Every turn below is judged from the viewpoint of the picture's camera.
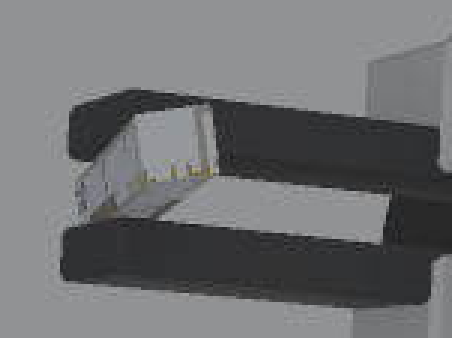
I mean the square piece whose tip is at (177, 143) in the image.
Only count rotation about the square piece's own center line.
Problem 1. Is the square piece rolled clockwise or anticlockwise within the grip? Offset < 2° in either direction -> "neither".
anticlockwise
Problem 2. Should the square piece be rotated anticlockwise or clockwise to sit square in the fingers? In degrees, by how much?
10° clockwise
